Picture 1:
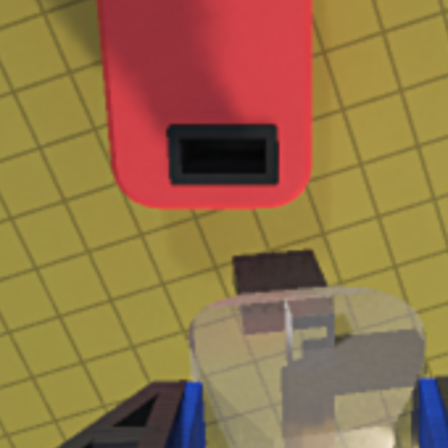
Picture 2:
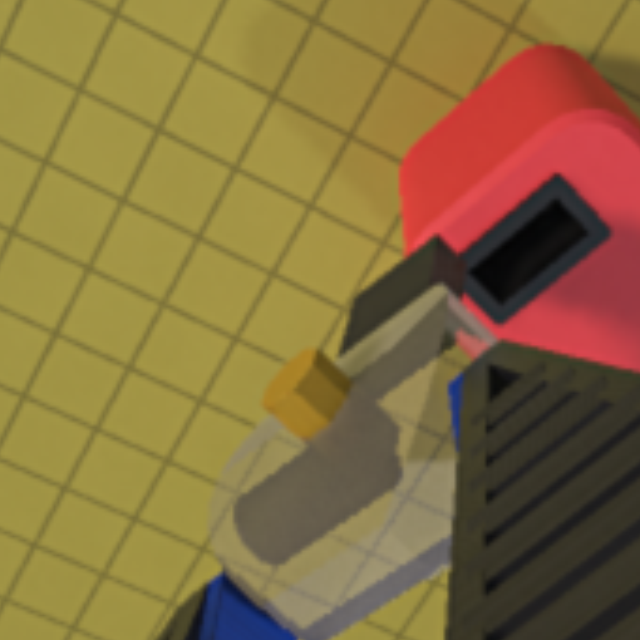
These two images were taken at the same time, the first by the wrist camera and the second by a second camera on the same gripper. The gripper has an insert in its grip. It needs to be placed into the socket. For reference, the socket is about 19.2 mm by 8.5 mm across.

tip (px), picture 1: (272, 265)
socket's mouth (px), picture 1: (223, 156)
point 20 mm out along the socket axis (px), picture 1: (214, 185)
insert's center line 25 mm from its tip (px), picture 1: (291, 322)
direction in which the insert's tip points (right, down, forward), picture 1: [-0.18, -0.36, 0.91]
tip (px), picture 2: (409, 277)
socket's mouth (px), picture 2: (528, 252)
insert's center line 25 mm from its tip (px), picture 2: (390, 373)
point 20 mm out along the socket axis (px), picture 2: (545, 303)
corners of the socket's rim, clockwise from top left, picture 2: (466, 271), (556, 196), (590, 233), (500, 306)
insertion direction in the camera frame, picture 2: [-0.01, -0.36, 0.93]
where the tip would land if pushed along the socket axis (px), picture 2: (405, 225)
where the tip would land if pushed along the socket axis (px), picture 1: (275, 226)
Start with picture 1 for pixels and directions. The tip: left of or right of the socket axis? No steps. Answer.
right
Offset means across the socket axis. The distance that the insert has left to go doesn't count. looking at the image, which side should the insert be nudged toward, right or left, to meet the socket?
left
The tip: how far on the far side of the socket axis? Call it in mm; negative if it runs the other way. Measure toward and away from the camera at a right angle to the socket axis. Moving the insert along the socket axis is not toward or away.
14.7
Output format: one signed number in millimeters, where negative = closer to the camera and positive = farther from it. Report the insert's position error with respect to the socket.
14.7
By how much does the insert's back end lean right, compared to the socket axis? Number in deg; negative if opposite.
10
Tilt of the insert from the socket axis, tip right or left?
left
